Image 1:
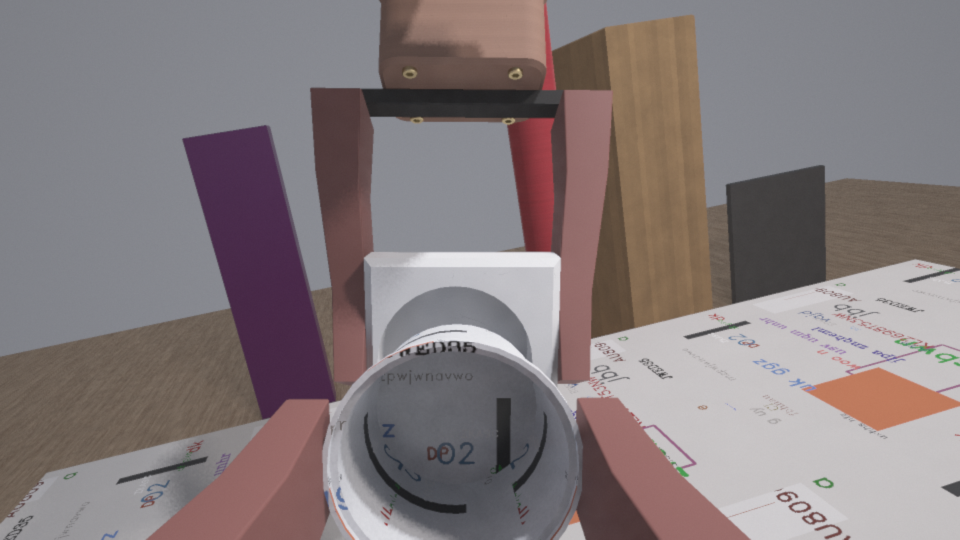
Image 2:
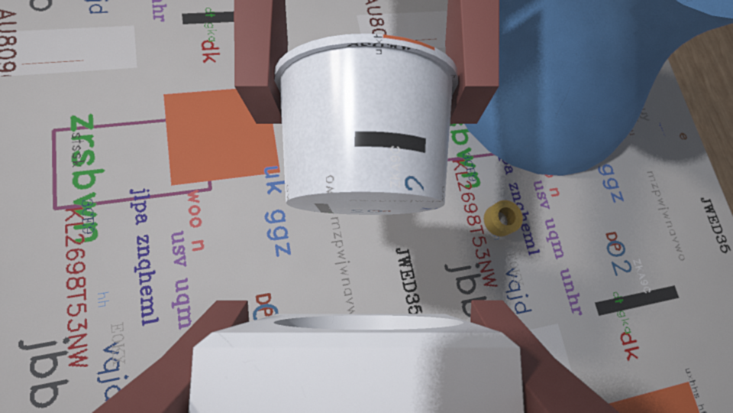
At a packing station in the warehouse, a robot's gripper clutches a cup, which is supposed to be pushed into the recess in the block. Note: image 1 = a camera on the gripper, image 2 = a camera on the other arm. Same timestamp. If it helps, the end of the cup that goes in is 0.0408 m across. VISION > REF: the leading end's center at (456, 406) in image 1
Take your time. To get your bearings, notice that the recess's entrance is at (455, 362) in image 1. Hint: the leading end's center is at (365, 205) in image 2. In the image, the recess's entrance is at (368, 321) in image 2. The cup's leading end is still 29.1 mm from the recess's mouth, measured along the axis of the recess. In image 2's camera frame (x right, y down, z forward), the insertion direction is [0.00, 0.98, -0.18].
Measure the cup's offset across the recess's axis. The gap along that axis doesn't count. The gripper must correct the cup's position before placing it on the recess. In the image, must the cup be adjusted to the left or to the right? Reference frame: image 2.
To the right
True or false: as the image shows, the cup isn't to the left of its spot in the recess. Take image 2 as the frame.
False
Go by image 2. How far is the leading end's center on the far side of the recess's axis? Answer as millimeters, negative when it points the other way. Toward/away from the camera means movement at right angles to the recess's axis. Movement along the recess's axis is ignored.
2
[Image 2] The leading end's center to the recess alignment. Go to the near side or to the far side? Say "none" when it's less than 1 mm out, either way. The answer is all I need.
Near side
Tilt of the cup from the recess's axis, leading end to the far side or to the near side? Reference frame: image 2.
Far side
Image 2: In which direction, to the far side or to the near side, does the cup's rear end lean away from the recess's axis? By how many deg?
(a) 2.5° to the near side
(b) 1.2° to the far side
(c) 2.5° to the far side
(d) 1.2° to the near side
a
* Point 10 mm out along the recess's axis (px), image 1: (454, 373)
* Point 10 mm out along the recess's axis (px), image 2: (368, 279)
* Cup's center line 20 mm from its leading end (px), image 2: (366, 131)
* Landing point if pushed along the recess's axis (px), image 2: (365, 320)
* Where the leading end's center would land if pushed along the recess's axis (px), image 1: (457, 368)
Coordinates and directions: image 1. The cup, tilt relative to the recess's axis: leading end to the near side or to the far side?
Far side
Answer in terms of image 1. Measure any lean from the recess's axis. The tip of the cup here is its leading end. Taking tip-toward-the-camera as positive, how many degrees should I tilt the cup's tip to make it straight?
2.5 degrees
